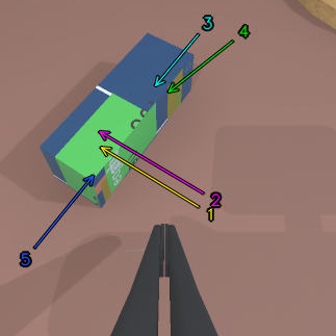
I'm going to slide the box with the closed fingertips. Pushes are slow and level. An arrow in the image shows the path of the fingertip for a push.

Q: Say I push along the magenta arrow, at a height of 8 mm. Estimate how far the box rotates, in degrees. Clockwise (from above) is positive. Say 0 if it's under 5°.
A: 31
